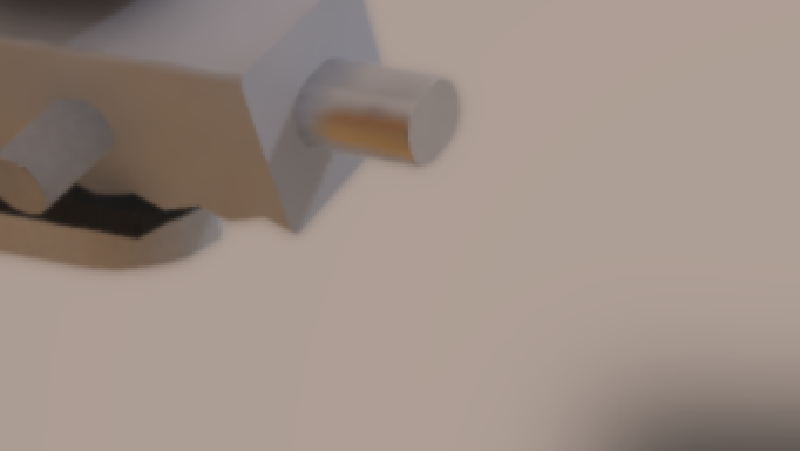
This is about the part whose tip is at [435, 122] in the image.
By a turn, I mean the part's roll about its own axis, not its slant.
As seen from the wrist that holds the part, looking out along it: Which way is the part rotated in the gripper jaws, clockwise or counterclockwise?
clockwise

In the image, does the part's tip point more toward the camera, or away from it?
toward
